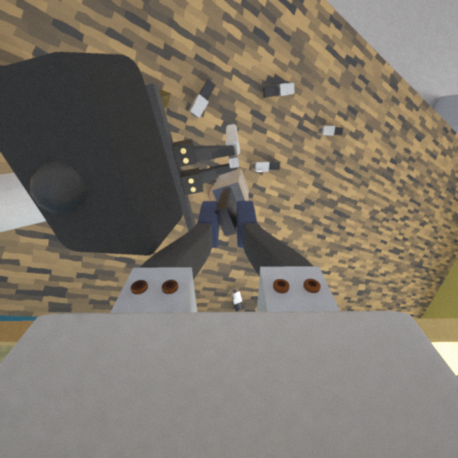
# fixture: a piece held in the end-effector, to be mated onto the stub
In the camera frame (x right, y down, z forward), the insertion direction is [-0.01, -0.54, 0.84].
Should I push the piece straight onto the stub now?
No. Swing the piece's rear end 5° right and 3° to the far side, pivoting on its leading end. Roll it 12° clockwise, as seen from its rear end. Move the piece 1.2 mm right and 3.1 mm to the far side. Then guide it straight on.

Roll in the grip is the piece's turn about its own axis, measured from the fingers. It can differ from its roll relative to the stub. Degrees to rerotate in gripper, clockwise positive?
+20°

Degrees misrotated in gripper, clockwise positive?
-20°

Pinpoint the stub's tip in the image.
[234, 162]

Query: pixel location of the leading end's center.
[233, 183]

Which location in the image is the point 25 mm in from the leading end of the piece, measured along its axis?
[230, 198]

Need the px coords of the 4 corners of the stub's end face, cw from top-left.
[228, 159], [238, 157], [239, 166], [230, 168]

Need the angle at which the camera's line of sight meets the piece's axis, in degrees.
20

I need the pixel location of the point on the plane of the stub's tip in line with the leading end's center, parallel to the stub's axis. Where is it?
[232, 159]

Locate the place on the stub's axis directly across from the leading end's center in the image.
[235, 187]

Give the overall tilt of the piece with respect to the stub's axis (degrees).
6
